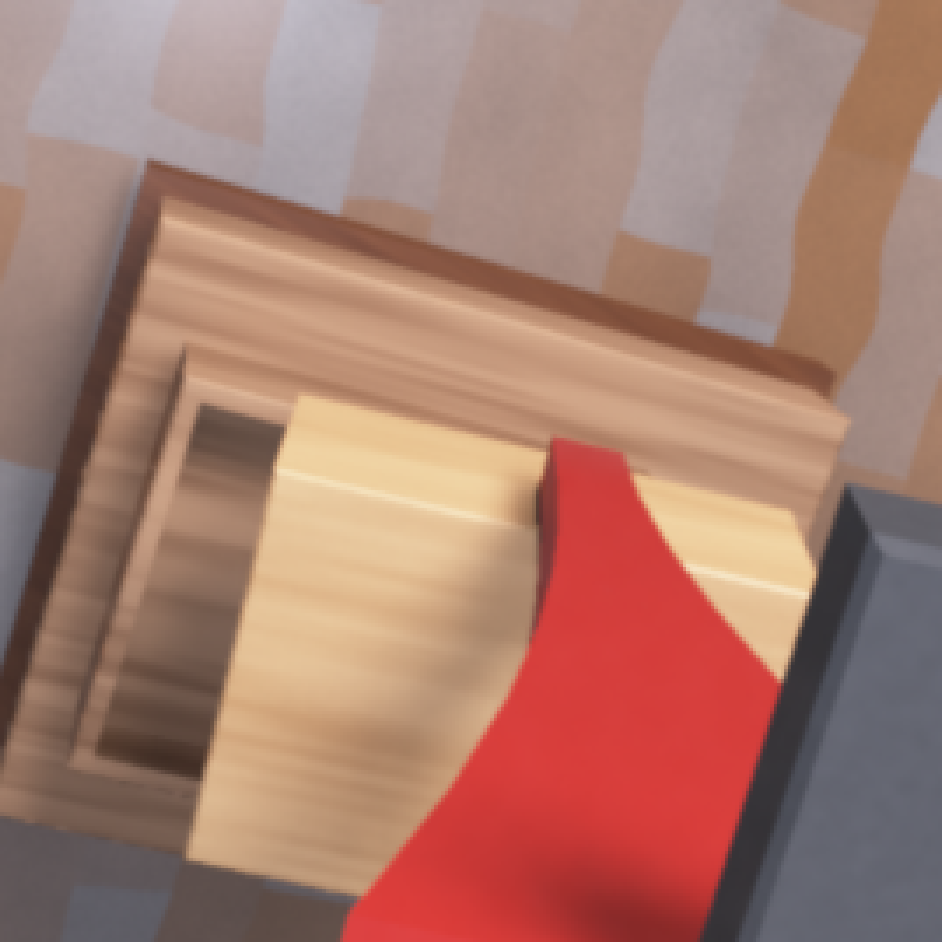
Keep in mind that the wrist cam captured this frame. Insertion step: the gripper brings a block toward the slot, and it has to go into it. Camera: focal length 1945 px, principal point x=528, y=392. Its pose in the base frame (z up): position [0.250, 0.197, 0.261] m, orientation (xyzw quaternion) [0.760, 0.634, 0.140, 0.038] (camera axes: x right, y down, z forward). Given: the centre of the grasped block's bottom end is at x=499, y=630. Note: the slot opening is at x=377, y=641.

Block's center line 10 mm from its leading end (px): x=498, y=669
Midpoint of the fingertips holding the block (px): x=516, y=692
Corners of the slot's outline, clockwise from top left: x=199, y=402, x=656, y=527, x=540, y=859, x=93, y=756
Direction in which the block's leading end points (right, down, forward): [-0.01, -0.29, 0.96]
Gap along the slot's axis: 14.0 mm
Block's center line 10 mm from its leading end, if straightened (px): x=513, y=664
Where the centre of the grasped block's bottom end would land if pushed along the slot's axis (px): x=481, y=588

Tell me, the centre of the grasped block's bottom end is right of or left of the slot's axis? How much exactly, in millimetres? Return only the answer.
13.5 mm right

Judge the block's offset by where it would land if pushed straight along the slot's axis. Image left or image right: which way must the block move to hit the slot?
Image left

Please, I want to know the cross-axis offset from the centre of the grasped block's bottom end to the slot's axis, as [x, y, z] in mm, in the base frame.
[3.7, -13.1, 0.0]

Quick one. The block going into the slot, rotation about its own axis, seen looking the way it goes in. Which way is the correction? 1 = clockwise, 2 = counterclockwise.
1

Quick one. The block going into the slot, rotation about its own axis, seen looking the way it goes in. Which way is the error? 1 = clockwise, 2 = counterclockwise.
2

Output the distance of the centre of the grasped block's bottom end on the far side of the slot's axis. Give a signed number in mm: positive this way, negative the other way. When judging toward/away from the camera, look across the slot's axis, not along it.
-2.0

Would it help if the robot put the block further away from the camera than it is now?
Yes

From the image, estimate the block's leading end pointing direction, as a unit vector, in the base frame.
[-0.03, 0.16, -0.99]

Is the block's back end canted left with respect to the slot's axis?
Yes

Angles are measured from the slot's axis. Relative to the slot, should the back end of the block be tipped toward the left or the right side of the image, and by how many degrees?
Toward the right side, 9 degrees

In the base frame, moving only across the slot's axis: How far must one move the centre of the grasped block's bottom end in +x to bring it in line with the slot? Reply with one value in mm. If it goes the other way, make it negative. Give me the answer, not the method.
3.7

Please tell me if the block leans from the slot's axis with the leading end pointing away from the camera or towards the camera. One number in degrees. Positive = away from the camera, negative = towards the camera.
0
